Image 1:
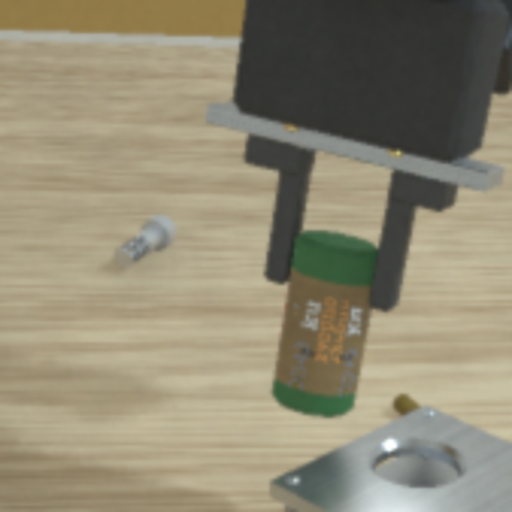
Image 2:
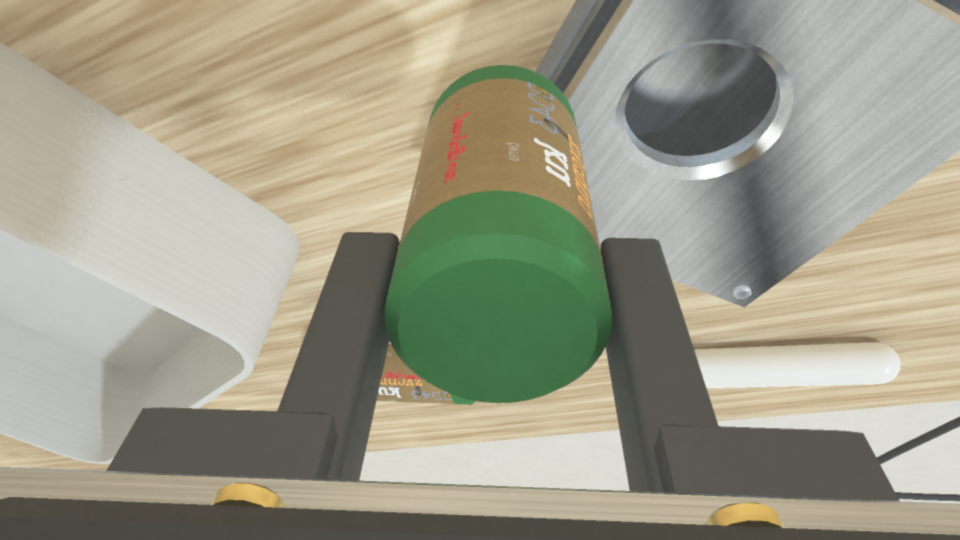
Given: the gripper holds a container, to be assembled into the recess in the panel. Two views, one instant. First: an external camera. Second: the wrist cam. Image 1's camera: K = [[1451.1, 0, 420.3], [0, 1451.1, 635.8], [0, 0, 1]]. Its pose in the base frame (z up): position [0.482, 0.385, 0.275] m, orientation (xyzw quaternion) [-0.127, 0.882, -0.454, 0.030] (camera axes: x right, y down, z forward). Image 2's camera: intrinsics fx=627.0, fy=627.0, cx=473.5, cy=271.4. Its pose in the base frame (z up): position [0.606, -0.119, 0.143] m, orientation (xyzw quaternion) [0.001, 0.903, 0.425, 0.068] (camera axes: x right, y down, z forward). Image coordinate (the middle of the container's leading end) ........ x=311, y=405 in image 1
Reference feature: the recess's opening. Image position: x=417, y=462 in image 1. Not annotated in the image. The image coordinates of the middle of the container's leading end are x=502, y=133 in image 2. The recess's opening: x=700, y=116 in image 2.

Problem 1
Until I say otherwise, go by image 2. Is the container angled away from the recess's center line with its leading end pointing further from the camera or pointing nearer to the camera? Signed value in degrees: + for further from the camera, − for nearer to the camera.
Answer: 11.6
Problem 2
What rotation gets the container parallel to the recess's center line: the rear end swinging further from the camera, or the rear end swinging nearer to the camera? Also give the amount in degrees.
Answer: further, 11.6°
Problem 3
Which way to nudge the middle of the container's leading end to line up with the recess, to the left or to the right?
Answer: right
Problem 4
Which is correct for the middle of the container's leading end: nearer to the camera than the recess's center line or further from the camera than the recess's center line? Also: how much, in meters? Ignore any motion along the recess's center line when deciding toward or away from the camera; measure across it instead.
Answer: nearer, 0.0082 m
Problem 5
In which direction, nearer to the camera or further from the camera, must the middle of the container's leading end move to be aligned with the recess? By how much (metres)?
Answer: further, 0.0082 m
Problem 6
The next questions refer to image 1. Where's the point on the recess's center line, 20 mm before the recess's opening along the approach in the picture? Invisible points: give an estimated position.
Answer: x=421, y=409
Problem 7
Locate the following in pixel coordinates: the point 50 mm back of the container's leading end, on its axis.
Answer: x=336, y=259
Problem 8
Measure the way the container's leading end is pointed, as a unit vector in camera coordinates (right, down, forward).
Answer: [-0.20, 0.89, 0.42]
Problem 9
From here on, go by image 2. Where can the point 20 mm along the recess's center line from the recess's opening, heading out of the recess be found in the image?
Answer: x=712, y=183
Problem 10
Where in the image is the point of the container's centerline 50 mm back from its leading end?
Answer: x=497, y=303
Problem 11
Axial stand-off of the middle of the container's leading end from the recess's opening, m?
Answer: 0.0123 m
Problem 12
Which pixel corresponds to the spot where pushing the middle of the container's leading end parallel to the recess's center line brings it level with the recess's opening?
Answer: x=507, y=96
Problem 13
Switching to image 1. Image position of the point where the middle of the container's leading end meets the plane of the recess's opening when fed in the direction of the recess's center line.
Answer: x=311, y=437
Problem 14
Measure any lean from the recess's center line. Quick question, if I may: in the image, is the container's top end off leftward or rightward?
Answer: It is off 7.9° rightward.
